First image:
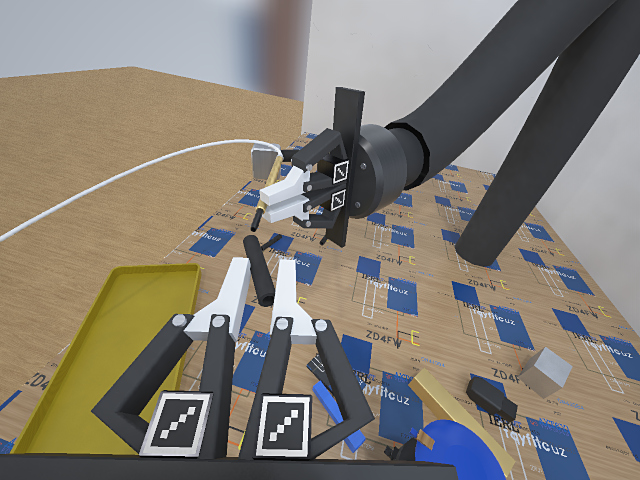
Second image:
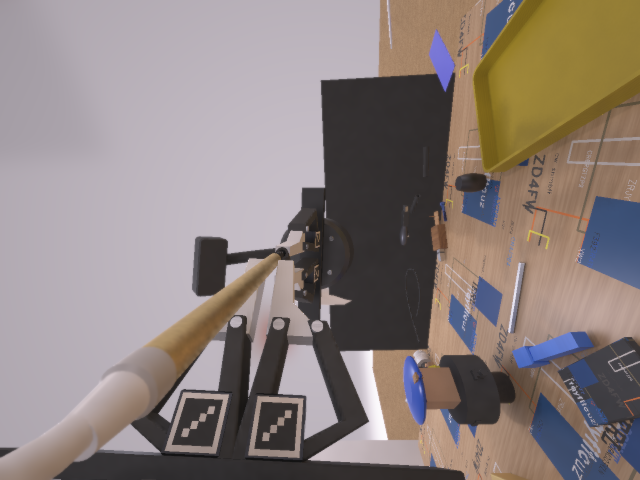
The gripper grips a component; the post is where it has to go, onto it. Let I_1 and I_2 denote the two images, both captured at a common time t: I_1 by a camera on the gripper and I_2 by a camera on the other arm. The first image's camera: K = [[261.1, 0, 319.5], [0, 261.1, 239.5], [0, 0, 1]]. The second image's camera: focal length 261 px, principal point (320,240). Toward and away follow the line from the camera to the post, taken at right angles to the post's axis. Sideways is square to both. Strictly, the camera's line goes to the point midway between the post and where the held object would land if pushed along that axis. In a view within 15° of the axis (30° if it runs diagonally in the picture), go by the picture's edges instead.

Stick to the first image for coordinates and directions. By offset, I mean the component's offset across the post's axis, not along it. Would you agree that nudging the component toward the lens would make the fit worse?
Yes

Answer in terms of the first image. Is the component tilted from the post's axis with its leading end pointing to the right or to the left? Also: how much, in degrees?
left, 19.9°

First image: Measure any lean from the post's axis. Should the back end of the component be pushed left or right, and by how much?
Left, 19.9°
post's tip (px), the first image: (253,229)
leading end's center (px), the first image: (250,240)
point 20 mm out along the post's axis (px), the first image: (245,250)
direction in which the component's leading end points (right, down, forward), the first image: [-0.37, -0.56, 0.74]
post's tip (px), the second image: (280,254)
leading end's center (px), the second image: (281,253)
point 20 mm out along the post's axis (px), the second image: (284,250)
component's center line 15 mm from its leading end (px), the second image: (284,258)
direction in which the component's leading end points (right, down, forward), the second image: [0.04, -0.30, -0.95]
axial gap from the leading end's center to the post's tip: 12.3 mm
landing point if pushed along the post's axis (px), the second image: (279,255)
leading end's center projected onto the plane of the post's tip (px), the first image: (255,228)
